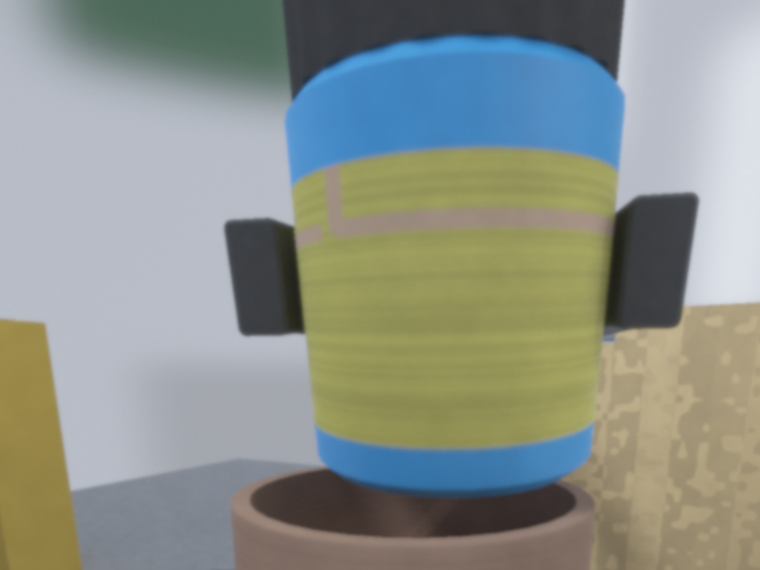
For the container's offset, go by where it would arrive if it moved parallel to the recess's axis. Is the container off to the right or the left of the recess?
It's off to the right.
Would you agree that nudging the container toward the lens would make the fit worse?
No
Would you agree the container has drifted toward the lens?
No
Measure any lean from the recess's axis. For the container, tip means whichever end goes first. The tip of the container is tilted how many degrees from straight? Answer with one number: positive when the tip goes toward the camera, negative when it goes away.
-8°
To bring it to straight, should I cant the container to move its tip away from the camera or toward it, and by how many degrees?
Tip toward the camera, 8°
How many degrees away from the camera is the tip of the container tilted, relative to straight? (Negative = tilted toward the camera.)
8°
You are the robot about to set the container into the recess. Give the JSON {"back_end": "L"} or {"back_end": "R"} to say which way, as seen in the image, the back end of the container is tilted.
{"back_end": "L"}
